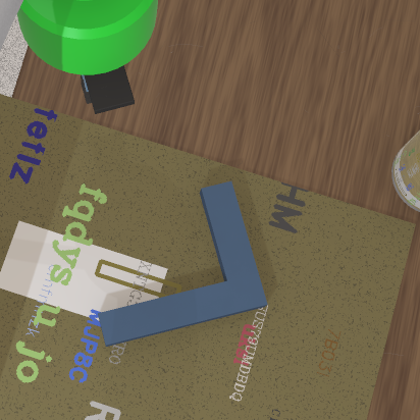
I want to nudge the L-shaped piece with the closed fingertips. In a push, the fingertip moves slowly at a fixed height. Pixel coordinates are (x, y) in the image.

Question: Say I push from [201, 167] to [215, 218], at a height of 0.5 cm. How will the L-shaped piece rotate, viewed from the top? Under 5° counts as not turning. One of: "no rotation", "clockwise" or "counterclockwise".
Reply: clockwise
